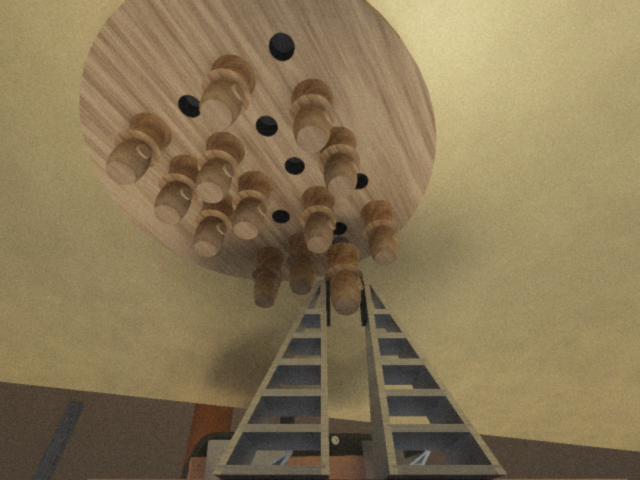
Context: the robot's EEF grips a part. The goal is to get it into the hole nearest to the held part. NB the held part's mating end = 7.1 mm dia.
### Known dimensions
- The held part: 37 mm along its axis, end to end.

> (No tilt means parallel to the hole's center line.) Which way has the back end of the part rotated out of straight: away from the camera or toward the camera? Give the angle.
Toward the camera, 7°

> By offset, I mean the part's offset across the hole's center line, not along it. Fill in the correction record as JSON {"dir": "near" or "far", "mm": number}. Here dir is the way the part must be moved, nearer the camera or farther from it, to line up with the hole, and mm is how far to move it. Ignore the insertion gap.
{"dir": "far", "mm": 3.1}
